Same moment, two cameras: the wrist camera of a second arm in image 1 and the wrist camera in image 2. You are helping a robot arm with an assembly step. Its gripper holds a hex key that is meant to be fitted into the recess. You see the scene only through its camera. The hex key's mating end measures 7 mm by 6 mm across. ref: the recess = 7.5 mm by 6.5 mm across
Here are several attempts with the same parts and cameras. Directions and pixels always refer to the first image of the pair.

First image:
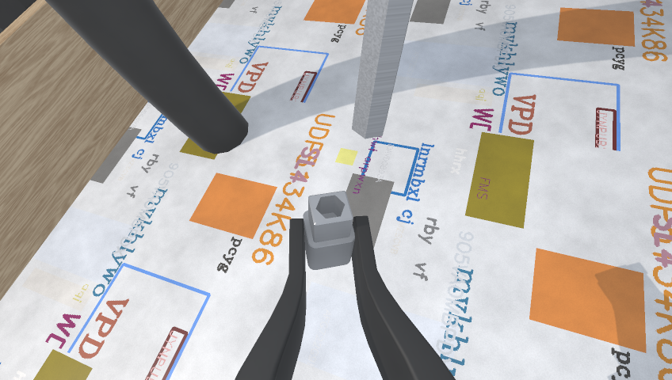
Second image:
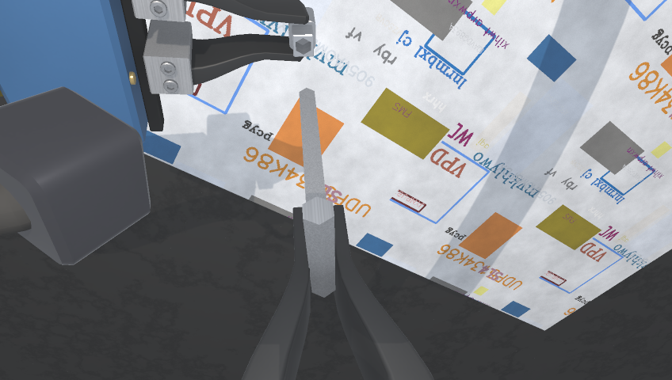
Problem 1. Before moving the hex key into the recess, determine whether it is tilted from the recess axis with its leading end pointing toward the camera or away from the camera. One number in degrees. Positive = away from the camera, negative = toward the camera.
0

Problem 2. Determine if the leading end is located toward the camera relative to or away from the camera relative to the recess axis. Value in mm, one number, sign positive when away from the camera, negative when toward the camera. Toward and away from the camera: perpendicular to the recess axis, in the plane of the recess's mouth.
+2.2

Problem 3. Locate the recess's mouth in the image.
(330, 206)

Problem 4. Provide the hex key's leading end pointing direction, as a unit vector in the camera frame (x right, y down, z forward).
[-0.05, 0.58, 0.81]

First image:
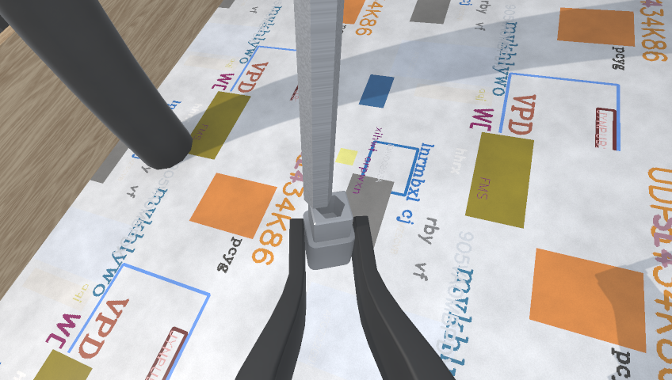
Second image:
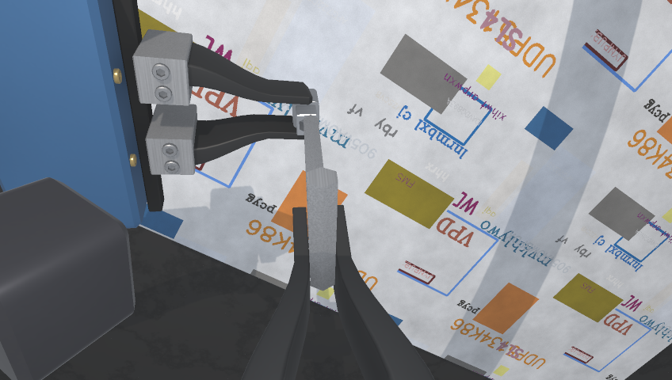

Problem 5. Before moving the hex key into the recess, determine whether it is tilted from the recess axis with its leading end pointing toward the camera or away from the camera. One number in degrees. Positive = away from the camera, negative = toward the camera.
+1

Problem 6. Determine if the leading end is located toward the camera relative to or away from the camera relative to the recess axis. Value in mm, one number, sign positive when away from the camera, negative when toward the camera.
+0.8

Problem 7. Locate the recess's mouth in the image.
(330, 206)

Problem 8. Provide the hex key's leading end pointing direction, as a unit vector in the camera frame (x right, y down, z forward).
[-0.04, 0.56, 0.82]

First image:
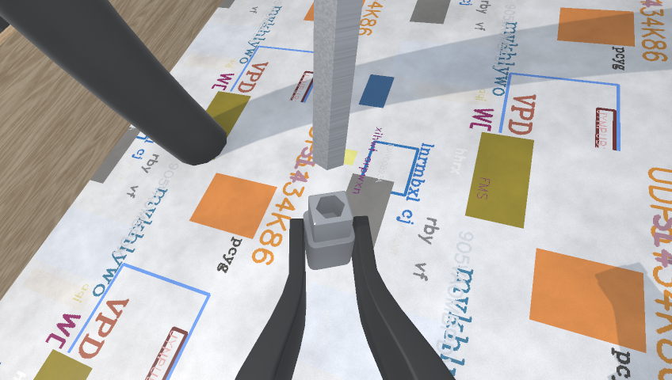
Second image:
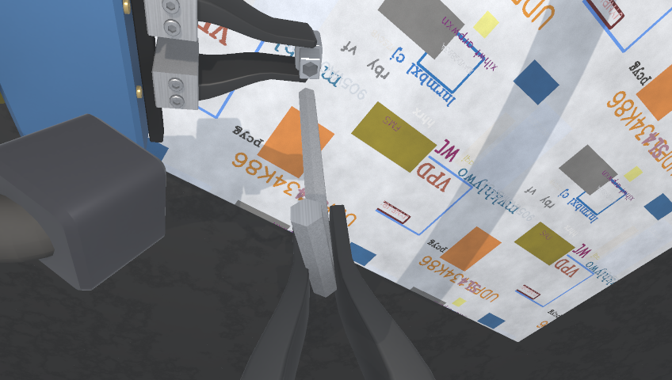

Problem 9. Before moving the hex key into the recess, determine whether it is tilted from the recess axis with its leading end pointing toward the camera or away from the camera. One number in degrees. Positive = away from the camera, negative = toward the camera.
0

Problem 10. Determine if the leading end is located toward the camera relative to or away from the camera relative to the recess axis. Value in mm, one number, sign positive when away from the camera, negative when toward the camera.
-3.1

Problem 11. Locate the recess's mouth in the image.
(330, 206)

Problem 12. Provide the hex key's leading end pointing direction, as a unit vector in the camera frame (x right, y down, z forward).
[-0.06, 0.58, 0.81]

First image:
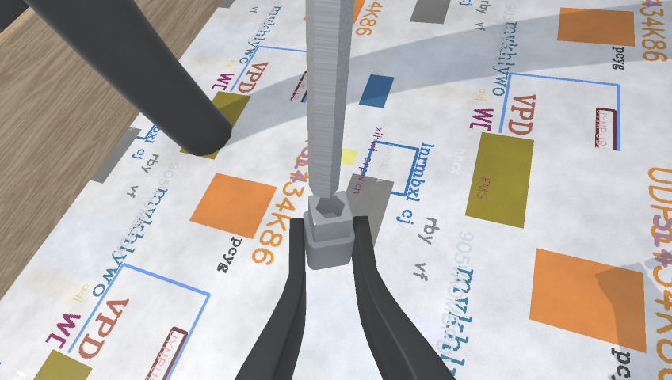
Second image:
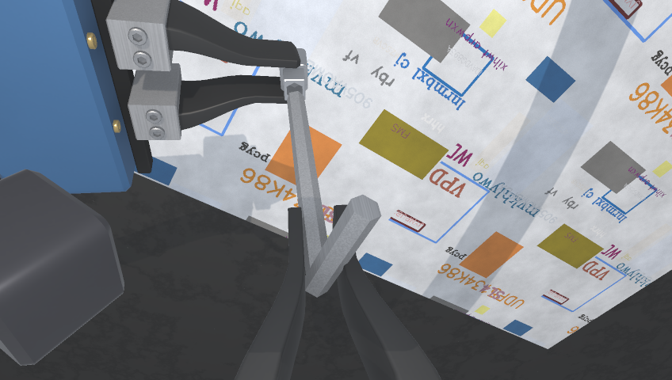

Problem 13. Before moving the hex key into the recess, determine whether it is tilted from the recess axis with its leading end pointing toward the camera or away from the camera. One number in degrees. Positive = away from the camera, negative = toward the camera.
-3

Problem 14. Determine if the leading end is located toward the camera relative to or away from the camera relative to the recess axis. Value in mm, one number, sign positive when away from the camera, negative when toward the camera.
-0.4

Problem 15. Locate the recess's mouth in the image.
(330, 206)

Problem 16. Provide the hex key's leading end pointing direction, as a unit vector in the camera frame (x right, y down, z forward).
[-0.05, 0.62, 0.78]

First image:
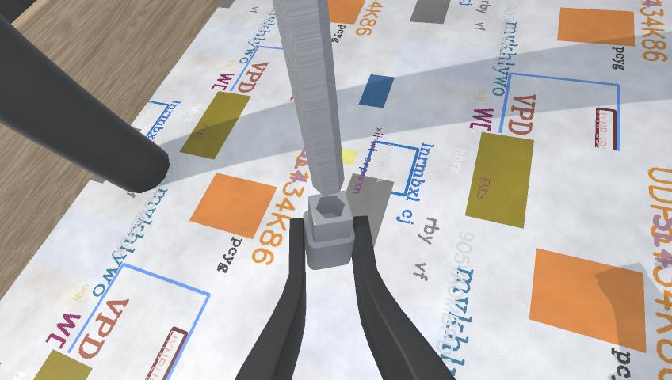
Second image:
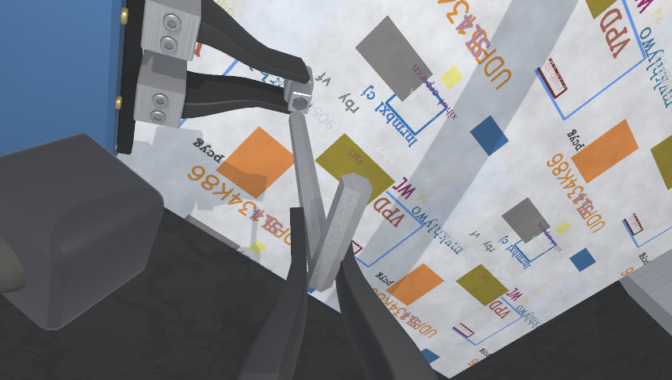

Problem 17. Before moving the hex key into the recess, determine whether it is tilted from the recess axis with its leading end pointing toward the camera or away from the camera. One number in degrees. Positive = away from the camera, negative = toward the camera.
+1

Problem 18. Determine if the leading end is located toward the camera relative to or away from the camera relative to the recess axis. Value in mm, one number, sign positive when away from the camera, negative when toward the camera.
-2.8

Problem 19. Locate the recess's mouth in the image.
(330, 206)

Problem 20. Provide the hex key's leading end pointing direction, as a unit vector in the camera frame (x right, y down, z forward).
[0.07, 0.57, 0.82]
